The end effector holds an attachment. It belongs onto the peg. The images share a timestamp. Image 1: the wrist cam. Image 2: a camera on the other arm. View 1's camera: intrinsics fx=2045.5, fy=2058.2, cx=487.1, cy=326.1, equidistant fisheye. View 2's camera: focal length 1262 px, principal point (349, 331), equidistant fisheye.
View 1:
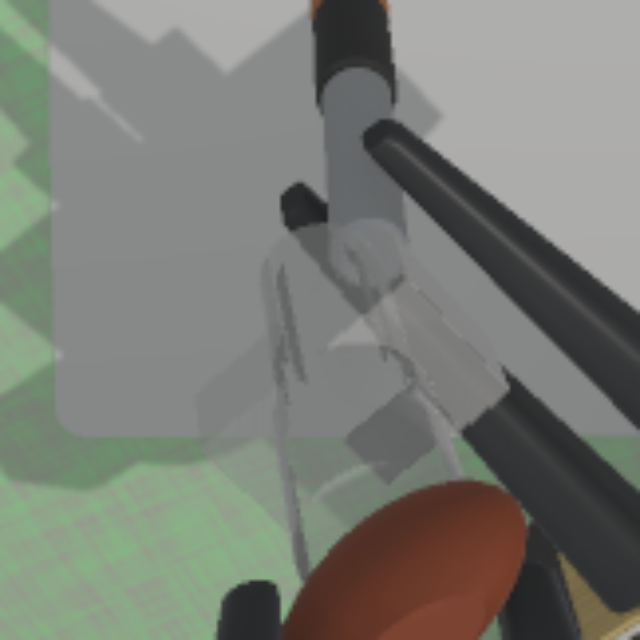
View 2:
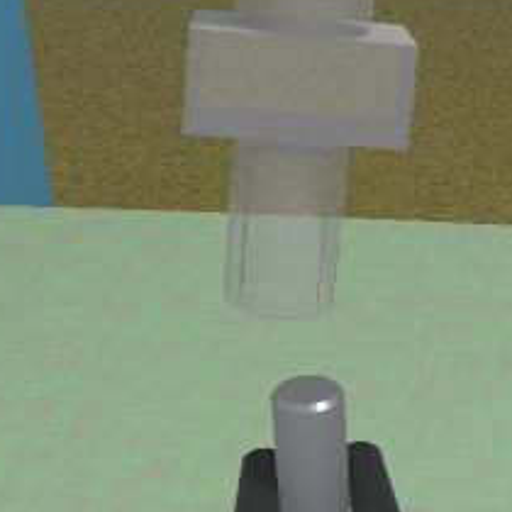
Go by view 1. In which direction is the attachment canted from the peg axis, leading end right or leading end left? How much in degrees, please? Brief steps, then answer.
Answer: Leading end at (321, 281)
50 mm back along its center line: (377, 506)
If it were straight, that would be at (335, 572)
The difference has a component of 47.0 px right
At about 11.62 px/mm, that's 47.0 / 11.62 = 4.0 mm
Its tail end leans asin(4.0 / 50) = 5° that way, so its leading end points left
Answer: Left, 5°
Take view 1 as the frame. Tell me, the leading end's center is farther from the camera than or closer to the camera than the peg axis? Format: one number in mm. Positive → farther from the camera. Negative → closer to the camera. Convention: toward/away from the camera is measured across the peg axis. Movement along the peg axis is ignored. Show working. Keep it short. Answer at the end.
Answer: View 1: leading end at (321, 281), peg at (370, 256)
View 2: leading end at (278, 298), peg at (307, 389)
Let g be the gap along the axis, d the offset away from view 1's camera, and s the offset to the right in view 1
s ≈ -5.5 mm
In view 1 it looks 2.2 mm out along the axis: 0.49 g + 0.87 d + 0.02 s = 2.2
In view 2 it looks 11.2 mm out along the axis: 0.88 g - 0.39 d - 0.28 s = 11.2
Solving: g = 9.7 mm, d = -2.8 mm
Answer: -2.8
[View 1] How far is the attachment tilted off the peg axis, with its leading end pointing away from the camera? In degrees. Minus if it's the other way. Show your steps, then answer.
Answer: Leading end at (321, 281)
50 mm back along its center line: (377, 506)
If it were straight, that would be at (335, 572)
The difference has a component of 58.9 px closer to the camera
At about 9.28 px/mm, that's 58.9 / 9.28 = 6.3 mm
Its tail end leans asin(6.3 / 50) = 7° that way, so its leading end points farther from the camera
Answer: +7
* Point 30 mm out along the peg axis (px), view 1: (382, 405)
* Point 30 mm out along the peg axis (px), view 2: (292, 152)
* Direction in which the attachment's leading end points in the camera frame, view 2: [-0.10, 0.92, 0.38]
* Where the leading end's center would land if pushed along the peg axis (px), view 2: (284, 369)
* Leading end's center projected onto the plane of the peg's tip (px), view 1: (319, 236)
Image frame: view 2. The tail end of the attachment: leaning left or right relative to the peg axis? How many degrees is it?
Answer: Right, 8°
